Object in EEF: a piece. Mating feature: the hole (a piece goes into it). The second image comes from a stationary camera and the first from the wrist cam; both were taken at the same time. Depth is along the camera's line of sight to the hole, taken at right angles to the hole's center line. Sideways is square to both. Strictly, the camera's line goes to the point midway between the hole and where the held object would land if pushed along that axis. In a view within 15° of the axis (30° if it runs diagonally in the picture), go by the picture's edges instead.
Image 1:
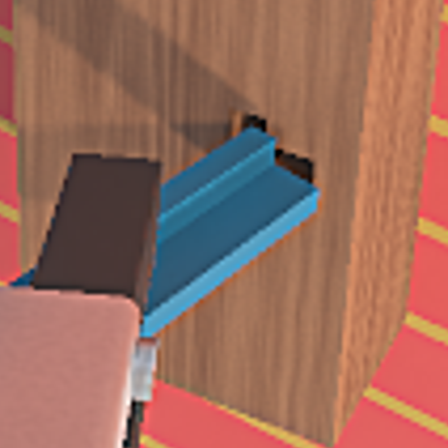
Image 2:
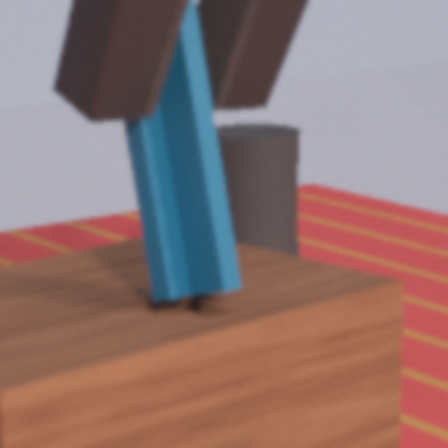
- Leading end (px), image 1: (283, 180)
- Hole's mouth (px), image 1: (269, 162)
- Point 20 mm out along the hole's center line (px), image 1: (195, 250)
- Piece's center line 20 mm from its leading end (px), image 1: (176, 256)
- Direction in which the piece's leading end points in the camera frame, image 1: [0.60, -0.29, 0.74]
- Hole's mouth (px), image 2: (191, 306)
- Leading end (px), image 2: (207, 292)
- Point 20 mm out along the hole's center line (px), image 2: (190, 170)
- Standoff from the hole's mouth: 2.7 mm
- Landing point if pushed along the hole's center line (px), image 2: (207, 310)
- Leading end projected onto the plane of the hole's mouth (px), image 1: (292, 169)
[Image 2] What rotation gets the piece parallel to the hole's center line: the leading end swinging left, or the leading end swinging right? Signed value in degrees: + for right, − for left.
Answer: -9
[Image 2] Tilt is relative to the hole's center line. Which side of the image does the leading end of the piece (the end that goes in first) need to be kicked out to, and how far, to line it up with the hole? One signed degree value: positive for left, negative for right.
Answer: 9°
